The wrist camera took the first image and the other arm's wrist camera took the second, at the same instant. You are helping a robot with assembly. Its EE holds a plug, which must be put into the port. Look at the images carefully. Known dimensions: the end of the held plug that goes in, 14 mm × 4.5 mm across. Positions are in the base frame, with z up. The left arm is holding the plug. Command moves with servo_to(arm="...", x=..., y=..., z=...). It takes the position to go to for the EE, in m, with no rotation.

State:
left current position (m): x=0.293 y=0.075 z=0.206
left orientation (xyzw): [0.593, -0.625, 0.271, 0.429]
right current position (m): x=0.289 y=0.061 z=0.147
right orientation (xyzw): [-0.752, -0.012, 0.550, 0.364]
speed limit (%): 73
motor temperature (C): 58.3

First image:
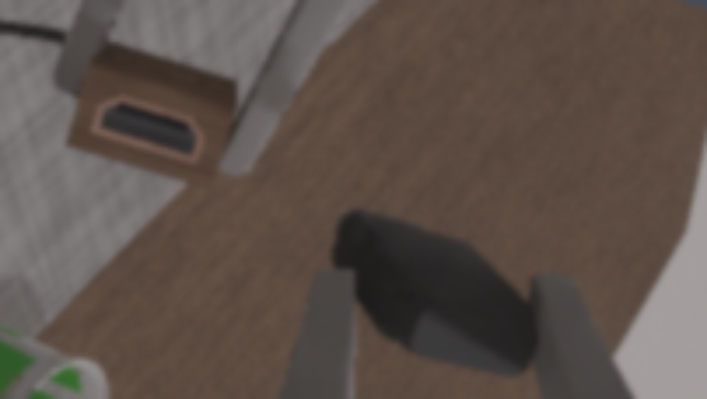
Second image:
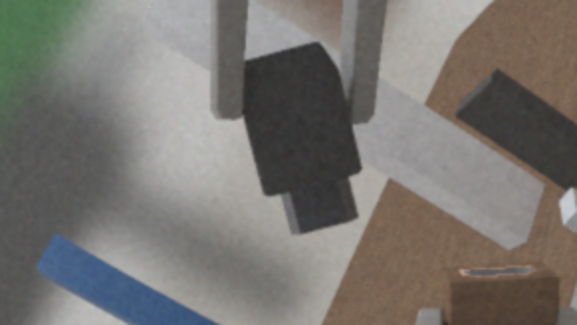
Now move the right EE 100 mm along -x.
servo_to(arm="right", x=0.189, y=0.061, z=0.147)
